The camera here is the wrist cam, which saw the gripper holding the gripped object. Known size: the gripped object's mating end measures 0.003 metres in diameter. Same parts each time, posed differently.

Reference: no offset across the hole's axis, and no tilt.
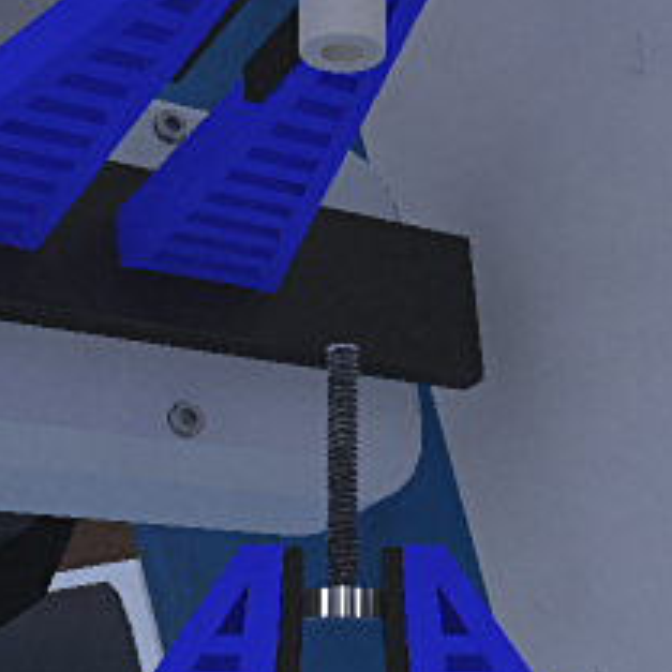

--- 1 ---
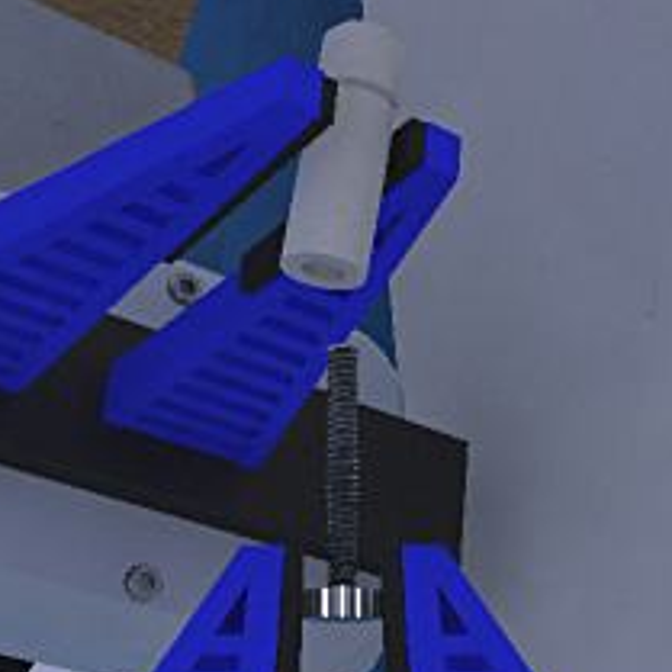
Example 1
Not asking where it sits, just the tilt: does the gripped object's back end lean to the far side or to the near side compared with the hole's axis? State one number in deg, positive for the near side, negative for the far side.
-4.1
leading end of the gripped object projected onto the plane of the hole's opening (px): (355, 275)

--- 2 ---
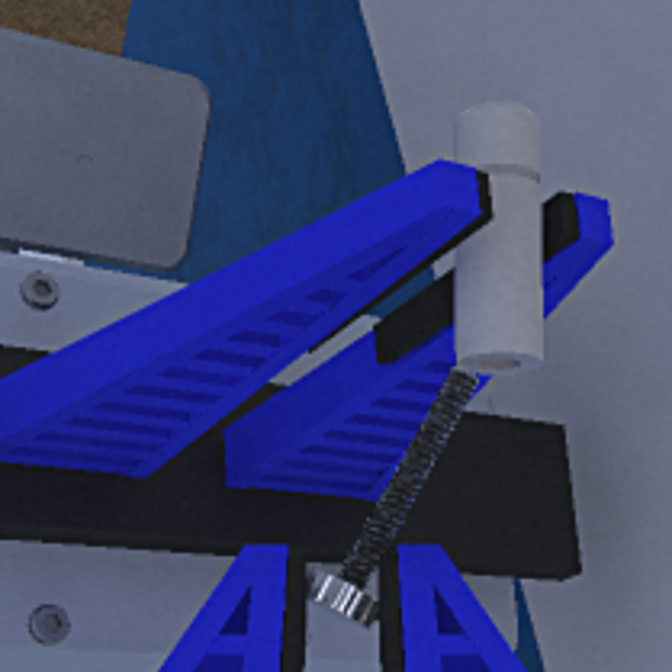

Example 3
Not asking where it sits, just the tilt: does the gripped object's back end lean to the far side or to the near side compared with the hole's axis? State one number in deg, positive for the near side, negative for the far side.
2.9
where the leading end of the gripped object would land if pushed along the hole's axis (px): (466, 358)

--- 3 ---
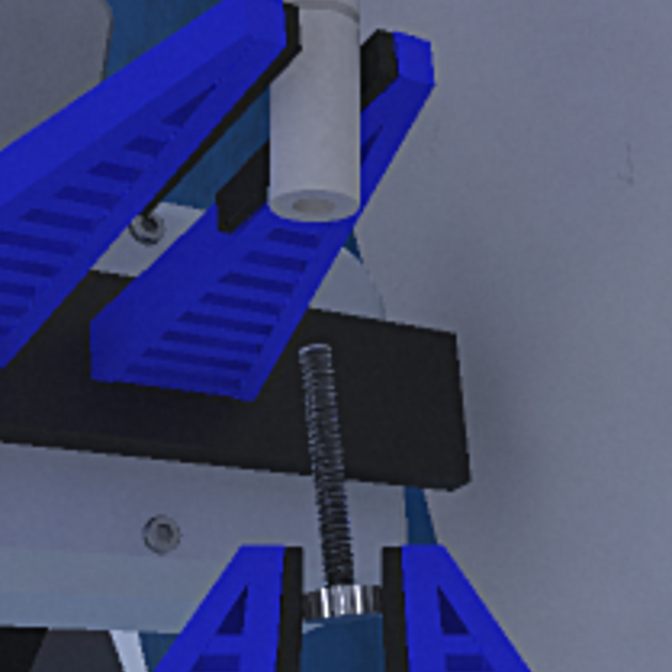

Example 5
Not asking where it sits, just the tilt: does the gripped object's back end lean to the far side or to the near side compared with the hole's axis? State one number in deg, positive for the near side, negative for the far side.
0.6
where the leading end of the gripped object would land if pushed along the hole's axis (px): (315, 222)

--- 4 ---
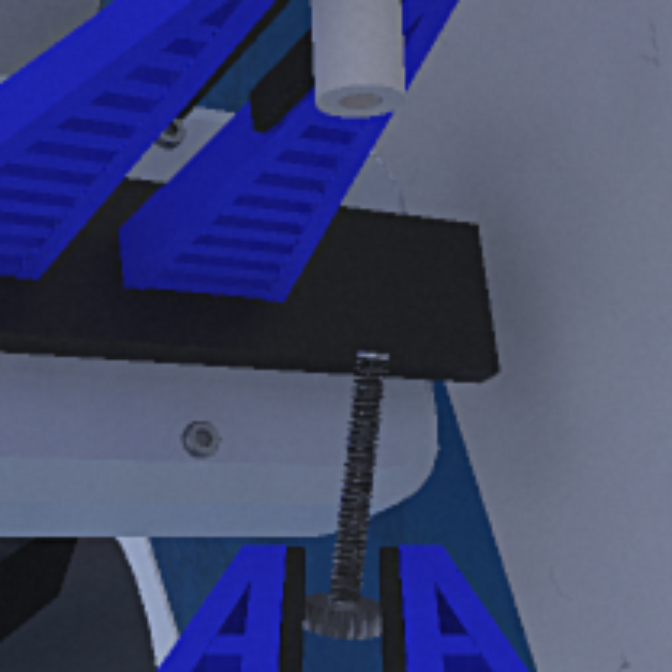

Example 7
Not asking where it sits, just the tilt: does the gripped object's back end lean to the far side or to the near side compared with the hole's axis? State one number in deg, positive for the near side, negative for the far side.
-14.6
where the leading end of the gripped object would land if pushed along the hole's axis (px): (360, 93)

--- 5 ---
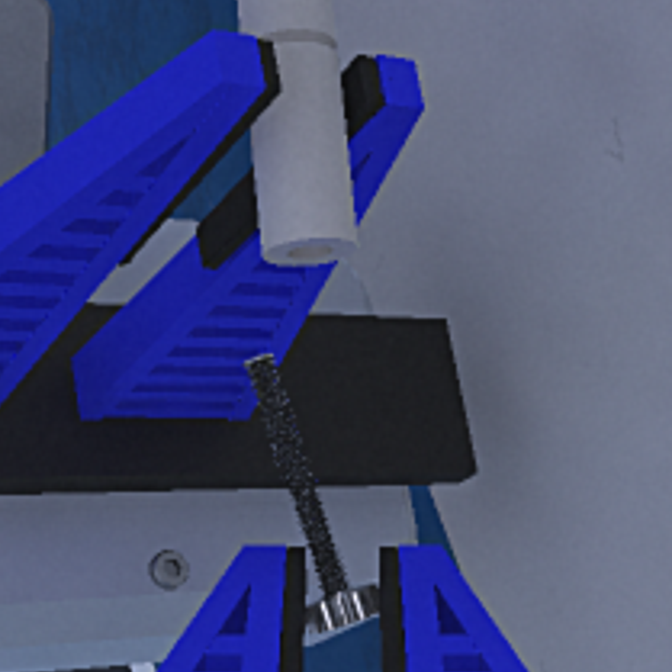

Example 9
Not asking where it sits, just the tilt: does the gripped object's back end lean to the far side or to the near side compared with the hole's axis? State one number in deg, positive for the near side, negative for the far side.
-6.2
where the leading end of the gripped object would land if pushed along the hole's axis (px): (250, 283)

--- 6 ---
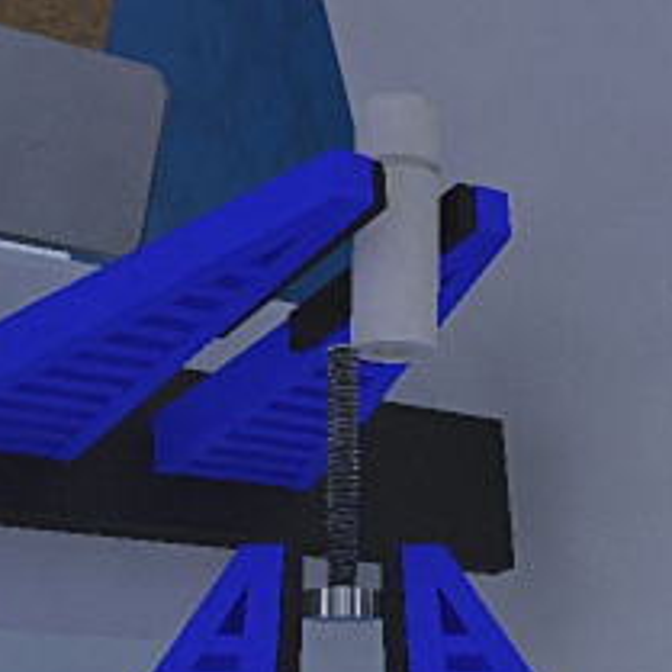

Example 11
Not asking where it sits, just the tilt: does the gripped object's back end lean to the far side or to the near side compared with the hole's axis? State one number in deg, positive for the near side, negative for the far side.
0.0
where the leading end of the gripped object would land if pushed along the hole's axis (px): (342, 341)

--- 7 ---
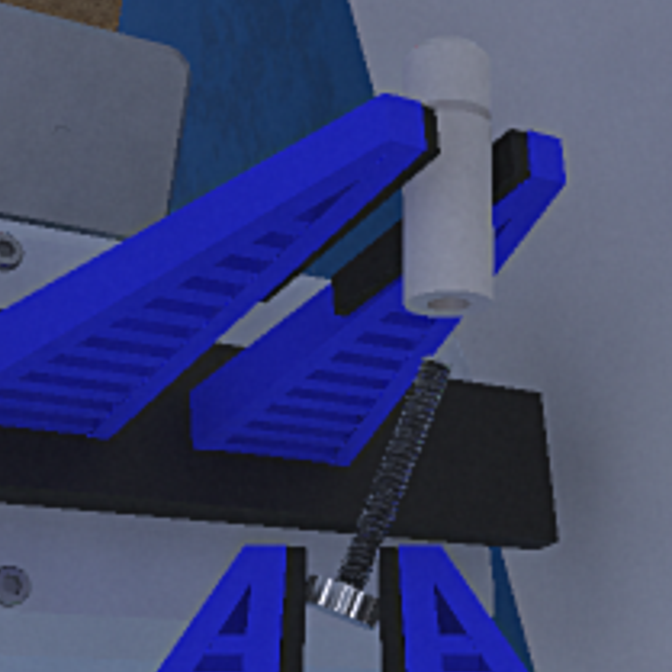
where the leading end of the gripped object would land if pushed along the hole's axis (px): (437, 309)
